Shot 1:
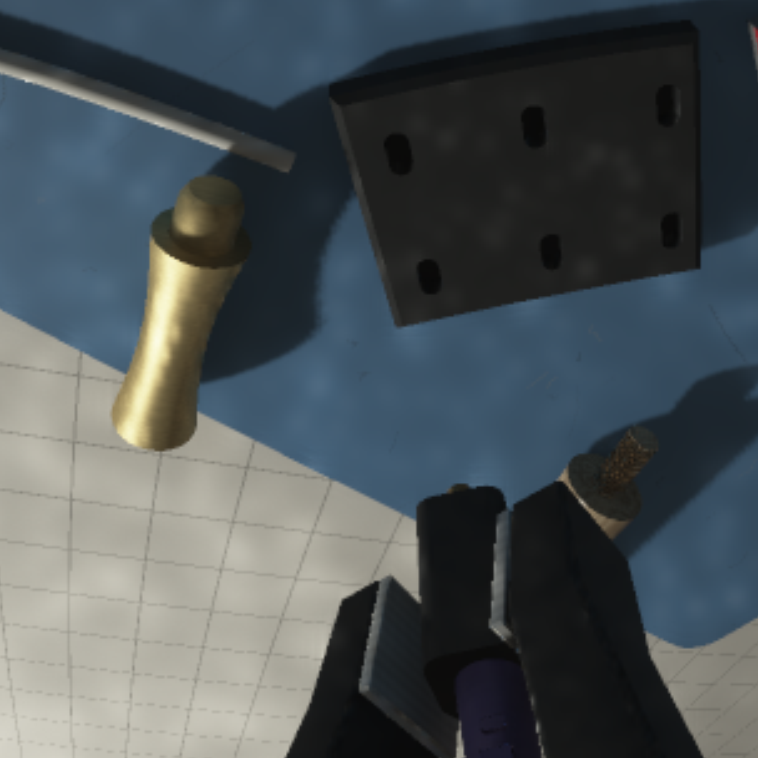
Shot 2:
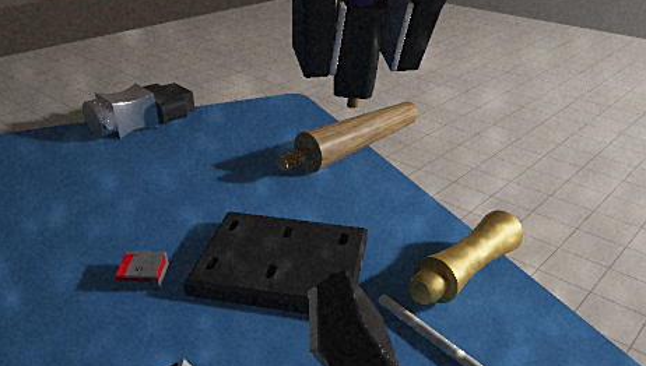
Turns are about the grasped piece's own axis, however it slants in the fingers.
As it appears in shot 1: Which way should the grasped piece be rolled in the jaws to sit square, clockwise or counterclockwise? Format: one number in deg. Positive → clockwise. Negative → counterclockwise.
-26
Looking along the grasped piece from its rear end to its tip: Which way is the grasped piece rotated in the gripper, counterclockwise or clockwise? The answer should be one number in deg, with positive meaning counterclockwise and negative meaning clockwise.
-26
